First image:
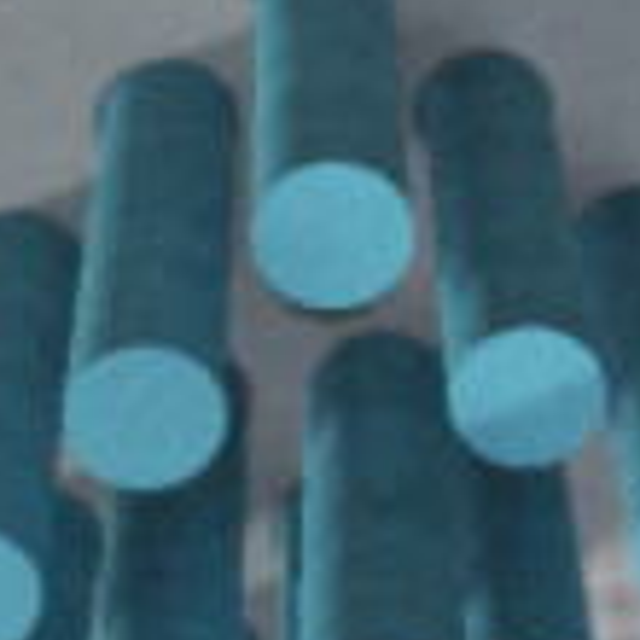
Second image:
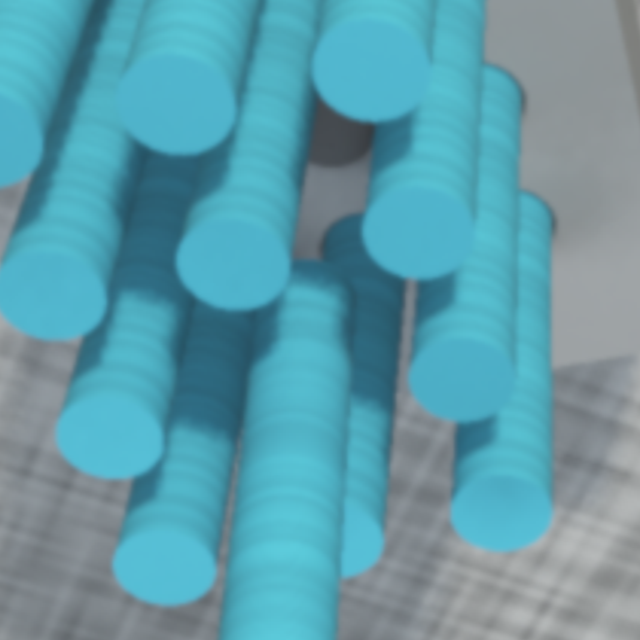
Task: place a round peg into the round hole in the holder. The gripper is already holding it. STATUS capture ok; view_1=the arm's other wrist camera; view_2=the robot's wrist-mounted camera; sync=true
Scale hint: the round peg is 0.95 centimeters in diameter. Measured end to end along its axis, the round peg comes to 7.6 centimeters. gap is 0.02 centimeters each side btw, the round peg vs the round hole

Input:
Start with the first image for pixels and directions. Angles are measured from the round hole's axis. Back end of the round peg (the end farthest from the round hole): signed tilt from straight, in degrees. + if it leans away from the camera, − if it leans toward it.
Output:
-2°
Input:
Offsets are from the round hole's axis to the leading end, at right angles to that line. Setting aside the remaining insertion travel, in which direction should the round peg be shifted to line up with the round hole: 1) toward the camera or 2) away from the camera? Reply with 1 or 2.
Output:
2
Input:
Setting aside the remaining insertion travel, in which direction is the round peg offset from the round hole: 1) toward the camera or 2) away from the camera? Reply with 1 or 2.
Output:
1
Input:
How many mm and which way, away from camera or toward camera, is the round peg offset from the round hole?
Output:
2 mm toward the camera.
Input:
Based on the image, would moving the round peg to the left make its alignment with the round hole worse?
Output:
No
